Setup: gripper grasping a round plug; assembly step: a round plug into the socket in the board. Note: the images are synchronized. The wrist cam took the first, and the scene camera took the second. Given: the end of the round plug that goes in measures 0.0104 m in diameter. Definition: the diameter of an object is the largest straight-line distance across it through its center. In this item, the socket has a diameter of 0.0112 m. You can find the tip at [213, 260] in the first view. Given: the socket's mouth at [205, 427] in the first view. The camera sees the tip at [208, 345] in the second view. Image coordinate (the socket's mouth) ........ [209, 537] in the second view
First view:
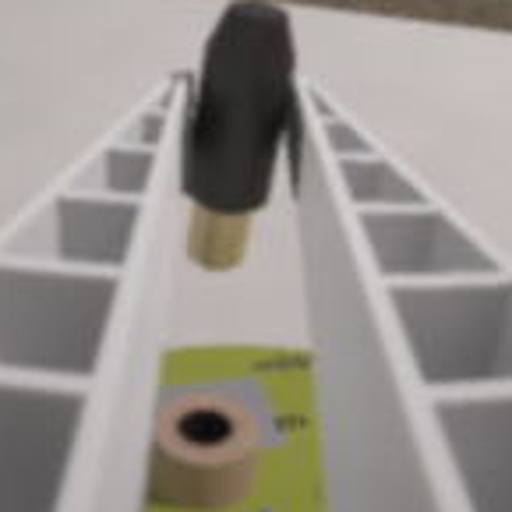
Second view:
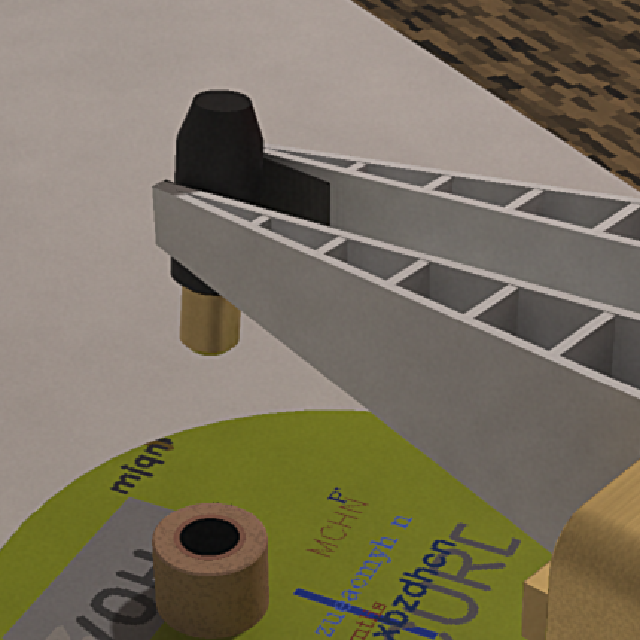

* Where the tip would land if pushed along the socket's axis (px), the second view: [217, 540]
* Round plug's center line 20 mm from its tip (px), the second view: [214, 241]
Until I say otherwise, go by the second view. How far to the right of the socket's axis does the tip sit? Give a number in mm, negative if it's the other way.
1.5
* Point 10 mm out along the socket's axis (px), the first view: [206, 392]
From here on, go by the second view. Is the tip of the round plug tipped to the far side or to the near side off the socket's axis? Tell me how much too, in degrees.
4° to the near side
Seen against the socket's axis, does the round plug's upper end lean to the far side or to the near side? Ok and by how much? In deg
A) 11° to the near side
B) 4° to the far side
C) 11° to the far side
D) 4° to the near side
B
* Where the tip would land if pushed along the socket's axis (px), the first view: [206, 433]
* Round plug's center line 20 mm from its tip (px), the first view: [231, 159]
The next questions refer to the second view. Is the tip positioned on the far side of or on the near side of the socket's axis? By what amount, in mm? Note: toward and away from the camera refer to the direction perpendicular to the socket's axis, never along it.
1.1 mm to the near side
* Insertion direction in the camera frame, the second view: [0.07, 0.87, 0.49]
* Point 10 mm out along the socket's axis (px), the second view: [207, 493]
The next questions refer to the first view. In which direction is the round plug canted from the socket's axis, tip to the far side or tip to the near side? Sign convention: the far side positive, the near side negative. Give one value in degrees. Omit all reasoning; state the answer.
1
